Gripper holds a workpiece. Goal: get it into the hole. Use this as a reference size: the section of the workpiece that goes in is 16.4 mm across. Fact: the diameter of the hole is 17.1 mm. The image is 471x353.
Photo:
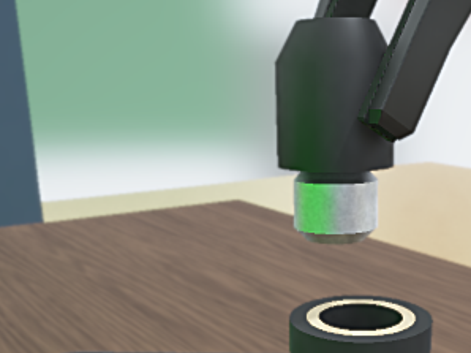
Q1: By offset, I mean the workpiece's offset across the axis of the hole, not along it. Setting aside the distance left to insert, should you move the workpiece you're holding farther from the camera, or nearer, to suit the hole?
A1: Nearer

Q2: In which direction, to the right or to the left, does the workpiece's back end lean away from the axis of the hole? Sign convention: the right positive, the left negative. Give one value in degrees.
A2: -1

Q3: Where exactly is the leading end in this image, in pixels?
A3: (335, 238)

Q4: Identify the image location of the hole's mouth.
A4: (360, 316)

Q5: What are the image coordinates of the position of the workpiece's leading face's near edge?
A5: (335, 244)

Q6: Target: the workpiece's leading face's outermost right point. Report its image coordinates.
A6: (364, 238)

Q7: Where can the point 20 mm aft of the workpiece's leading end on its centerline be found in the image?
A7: (335, 133)

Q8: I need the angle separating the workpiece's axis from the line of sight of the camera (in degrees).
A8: 79

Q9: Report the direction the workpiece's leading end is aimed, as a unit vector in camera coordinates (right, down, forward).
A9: [0.01, 0.95, 0.32]

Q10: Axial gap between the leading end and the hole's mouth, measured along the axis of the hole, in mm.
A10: 15.3 mm

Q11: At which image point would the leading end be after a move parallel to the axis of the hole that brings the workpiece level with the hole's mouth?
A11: (335, 311)

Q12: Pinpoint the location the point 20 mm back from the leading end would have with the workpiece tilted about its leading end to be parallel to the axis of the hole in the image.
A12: (336, 134)

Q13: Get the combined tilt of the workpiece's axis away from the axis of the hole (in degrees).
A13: 2
